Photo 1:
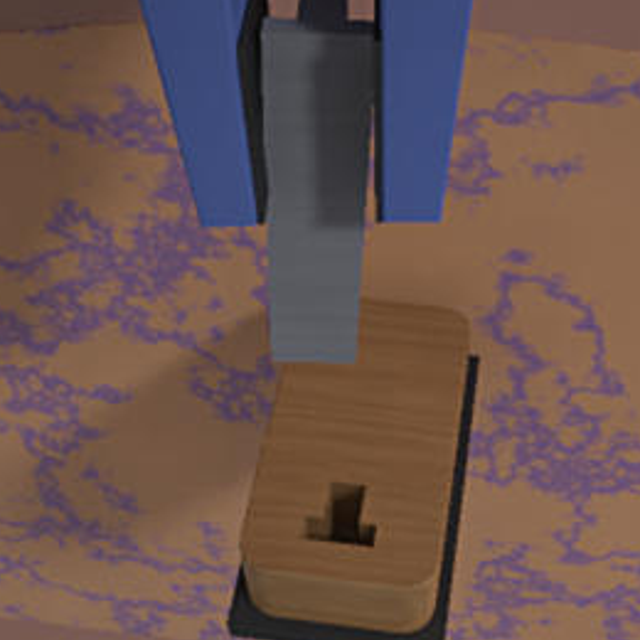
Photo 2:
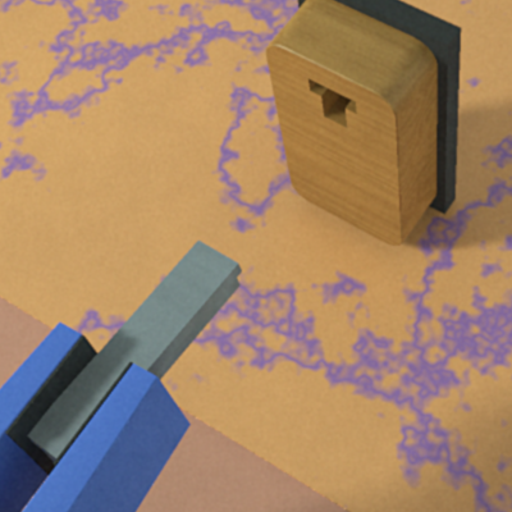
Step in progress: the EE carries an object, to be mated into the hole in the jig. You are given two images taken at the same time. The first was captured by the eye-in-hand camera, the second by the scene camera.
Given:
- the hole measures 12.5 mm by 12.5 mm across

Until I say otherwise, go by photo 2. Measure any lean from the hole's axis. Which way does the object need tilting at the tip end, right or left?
Left
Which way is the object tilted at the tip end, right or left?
Right
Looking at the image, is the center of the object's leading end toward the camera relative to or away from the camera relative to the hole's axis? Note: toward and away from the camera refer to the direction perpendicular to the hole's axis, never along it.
Toward
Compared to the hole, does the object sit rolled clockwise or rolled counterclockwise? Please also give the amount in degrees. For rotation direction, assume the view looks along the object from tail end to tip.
Counterclockwise, 8.0 degrees
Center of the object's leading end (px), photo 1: (315, 331)
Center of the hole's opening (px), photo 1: (342, 512)
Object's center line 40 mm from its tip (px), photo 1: (320, 84)
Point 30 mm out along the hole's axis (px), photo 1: (338, 402)
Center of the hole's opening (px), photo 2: (333, 106)
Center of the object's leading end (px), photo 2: (225, 266)
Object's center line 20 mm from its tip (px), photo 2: (160, 340)
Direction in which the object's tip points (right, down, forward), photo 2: [0.59, -0.69, 0.42]
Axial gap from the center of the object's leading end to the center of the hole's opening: 44.6 mm
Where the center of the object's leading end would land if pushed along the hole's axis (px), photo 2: (344, 112)
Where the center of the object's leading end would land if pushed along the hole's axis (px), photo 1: (326, 509)
